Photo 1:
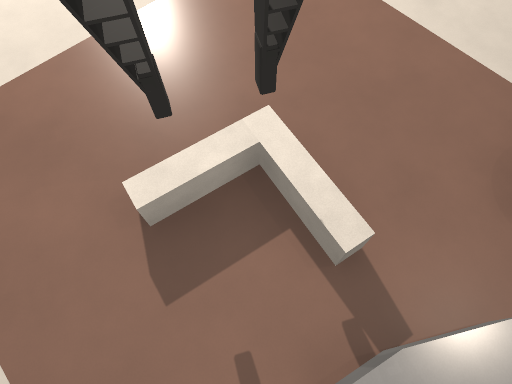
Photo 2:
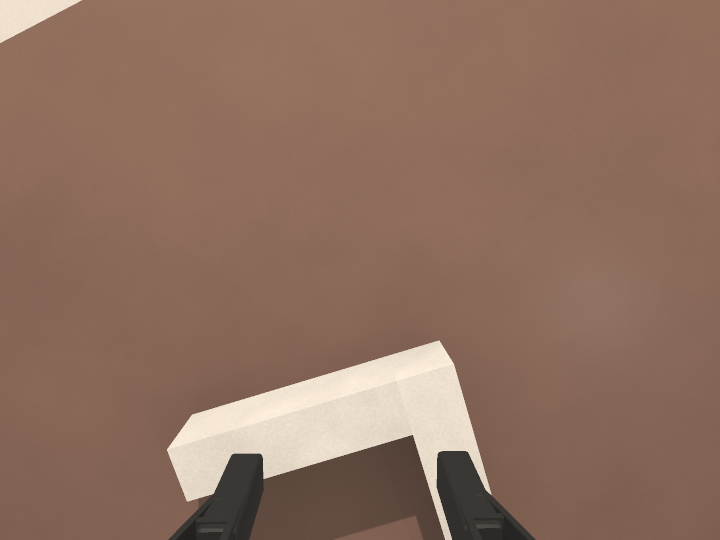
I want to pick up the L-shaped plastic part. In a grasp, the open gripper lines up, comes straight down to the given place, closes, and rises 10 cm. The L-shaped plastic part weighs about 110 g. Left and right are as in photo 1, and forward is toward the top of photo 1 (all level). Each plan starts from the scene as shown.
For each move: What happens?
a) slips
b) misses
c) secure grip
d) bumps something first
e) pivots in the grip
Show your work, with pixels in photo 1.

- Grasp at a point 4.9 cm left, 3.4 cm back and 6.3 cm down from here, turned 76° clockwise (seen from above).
Open fingertips: (134, 175) and (163, 232)
Their height above the table: 0.5 cm
Way in: clear.
The fingers overlap it by 2.4 cm from their tips.
Width at the pads: 2.0 cm
Once gripped, the pads press on it head-on.
Weight: about 110 g
Center of mass: (254, 177), 7.0 cm horizontally from the middle of where it's gripped
The pads can hold that.
Answer: c

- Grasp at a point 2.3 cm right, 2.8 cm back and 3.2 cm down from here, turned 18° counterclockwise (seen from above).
Open fingertips: (222, 192) and (290, 151)
Their height above the table: 3.7 cm
Way in: clear.
Between the pads: nothing. They close 0.8 cm short of it.
Answer: b

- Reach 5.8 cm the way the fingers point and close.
Open fingertips: (190, 162) and (258, 145)
Their height above the table: 1.0 cm
Way in: a finger hits the L-shaped plastic part at (261, 136).
Answer: d

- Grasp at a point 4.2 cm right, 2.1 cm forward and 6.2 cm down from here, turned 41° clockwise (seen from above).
Open fingertips: (253, 120) and (314, 143)
Their height above the table: 0.6 cm
Way in: clear.
The fingers overlap it by 2.3 cm from their tips.
They meet a corner or a slope.
That's too steep for friction to hold.
Answer: a

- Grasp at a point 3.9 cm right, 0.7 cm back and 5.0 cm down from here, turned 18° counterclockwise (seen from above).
Open fingertips: (251, 174) and (310, 138)
Their height above the table: 1.8 cm
Way in: clear.
The fingers overlap it by 1.1 cm from their tips.
Width at the pads: 2.0 cm
Once gripped, the pads press on it head-on.
Weight: about 110 g
Center of mass: (254, 177), 2.3 cm horizontally from the middle of where it's gripped
The pads can hold that.
Answer: c

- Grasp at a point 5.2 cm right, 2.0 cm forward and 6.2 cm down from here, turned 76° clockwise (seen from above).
Open fingertips: (280, 108) and (317, 156)
Their height above the table: 0.6 cm
Way in: clear.
Between the pads: nothing. They close 0.9 cm to the side of it.
Answer: b

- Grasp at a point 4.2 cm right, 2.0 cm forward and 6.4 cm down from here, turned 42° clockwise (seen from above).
Open fingertips: (253, 122) and (314, 146)
Their height above the table: 0.4 cm
Way in: clear.
The fingers overlap it by 2.5 cm from their tips.
They meet a corner or a slope.
That's too steep for friction to hold.
Answer: a

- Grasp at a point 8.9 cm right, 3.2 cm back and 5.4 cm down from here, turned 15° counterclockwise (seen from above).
Open fingertips: (331, 210) and (391, 175)
Their height above the table: 1.4 cm
Way in: a finger hits the L-shaped plastic part at (328, 195).
Answer: d
